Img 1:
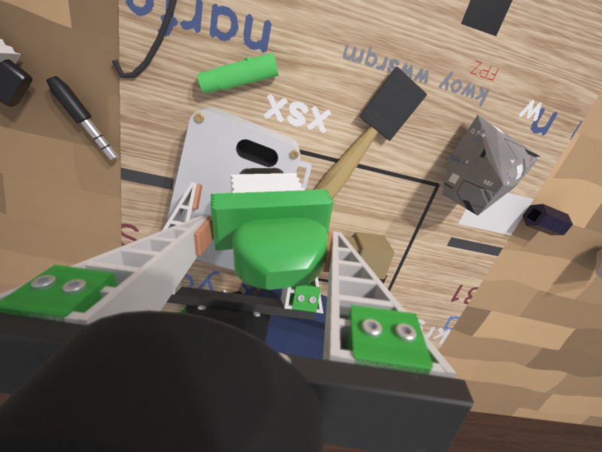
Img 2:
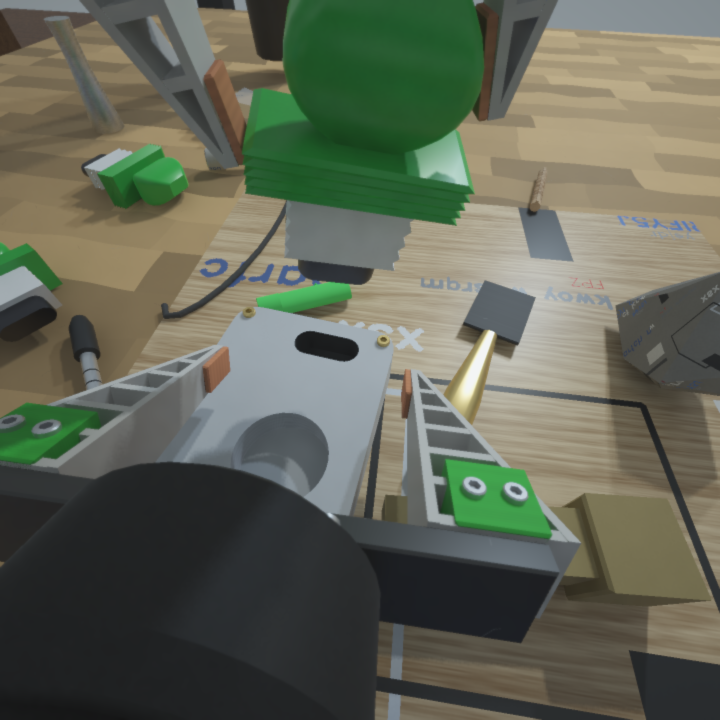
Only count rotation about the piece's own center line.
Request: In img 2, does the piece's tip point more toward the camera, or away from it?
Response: Away
